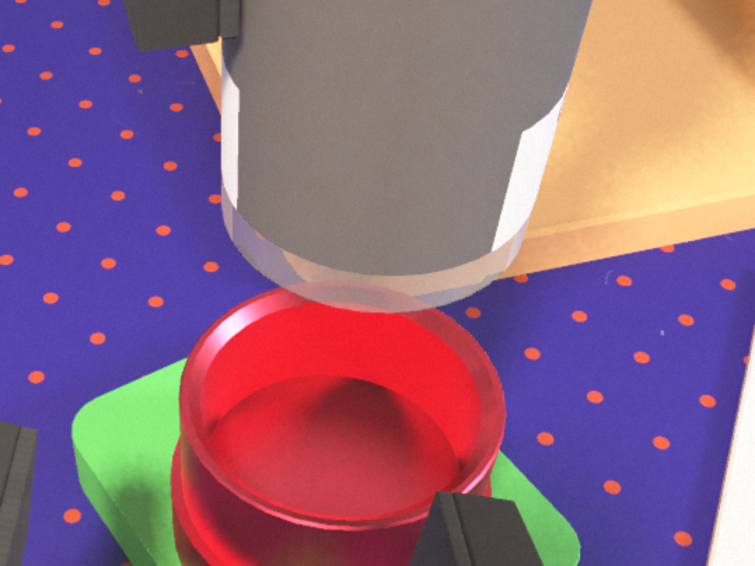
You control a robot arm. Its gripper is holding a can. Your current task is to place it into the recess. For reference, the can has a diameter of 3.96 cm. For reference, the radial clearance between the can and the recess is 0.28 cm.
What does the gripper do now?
It's lined up and straight, so slide it straight in.

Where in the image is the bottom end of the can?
[371, 216]

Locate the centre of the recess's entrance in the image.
[341, 393]

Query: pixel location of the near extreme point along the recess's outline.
[325, 507]

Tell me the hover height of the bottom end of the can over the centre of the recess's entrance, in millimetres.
37.0

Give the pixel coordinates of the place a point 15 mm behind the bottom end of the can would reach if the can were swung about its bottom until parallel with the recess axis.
[385, 118]

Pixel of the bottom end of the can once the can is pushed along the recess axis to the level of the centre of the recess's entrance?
[345, 400]

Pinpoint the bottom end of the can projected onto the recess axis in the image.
[367, 209]

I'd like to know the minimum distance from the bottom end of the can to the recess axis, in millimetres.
1.5
